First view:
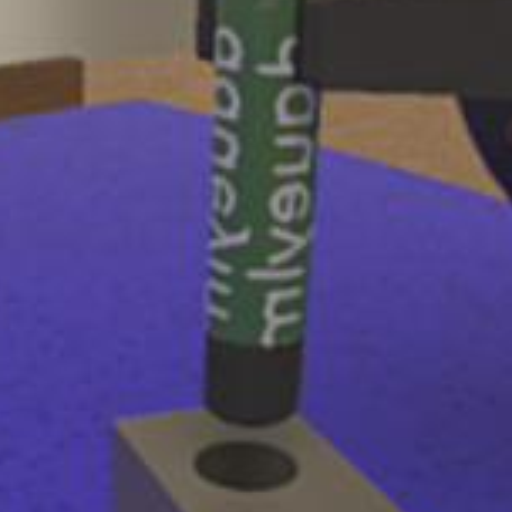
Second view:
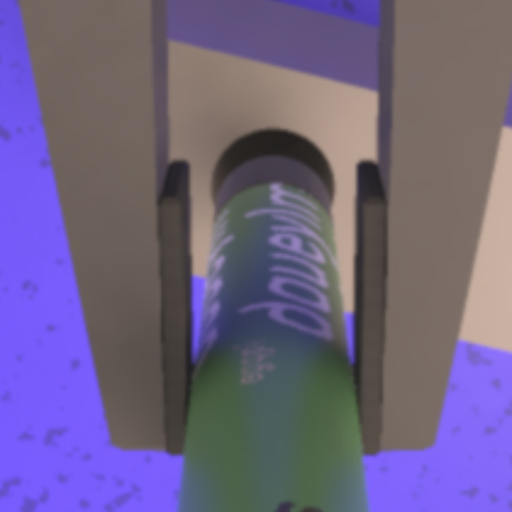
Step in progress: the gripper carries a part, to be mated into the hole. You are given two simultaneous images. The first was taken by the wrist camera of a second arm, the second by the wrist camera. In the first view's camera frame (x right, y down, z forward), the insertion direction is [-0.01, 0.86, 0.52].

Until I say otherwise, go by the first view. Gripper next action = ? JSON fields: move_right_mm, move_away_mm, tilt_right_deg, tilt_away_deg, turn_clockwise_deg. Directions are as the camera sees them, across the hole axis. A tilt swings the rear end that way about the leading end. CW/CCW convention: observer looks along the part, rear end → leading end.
{"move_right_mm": 0.0, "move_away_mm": 0.0, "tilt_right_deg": 0, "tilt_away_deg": 0, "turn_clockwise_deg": 0}

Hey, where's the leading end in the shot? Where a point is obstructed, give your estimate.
(250, 409)

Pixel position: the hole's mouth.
(246, 465)

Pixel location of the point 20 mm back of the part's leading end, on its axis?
(259, 262)

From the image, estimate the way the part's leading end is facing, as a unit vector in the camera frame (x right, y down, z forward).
[-0.01, 0.86, 0.51]

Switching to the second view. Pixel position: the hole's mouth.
(272, 188)

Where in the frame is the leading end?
(273, 209)

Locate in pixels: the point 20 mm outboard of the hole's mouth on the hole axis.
(273, 245)

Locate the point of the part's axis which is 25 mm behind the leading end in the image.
(273, 290)

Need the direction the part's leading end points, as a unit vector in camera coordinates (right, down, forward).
[0.00, -0.42, 0.91]

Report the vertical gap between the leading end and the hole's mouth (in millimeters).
8

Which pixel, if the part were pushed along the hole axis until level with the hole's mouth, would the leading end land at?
(272, 187)

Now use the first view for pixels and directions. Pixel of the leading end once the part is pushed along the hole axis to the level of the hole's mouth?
(246, 465)
